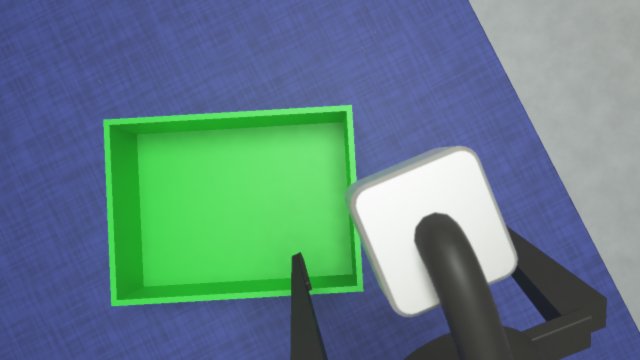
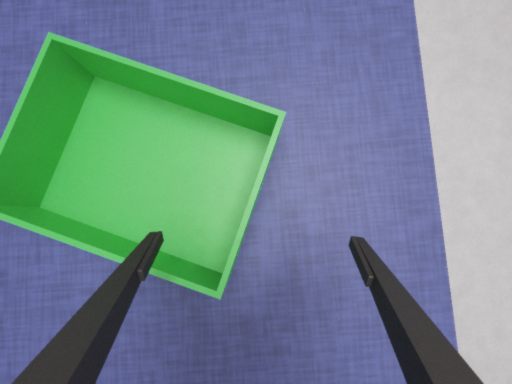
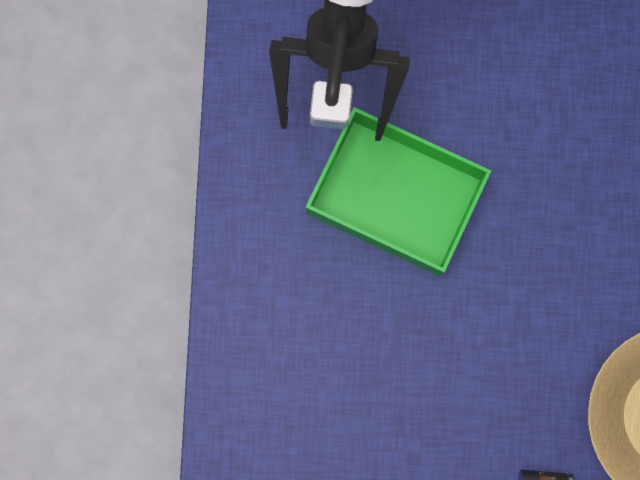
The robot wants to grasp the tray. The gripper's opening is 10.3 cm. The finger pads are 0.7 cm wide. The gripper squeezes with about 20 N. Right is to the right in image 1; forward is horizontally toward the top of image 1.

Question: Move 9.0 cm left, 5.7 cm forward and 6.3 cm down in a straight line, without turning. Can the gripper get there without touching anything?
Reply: No
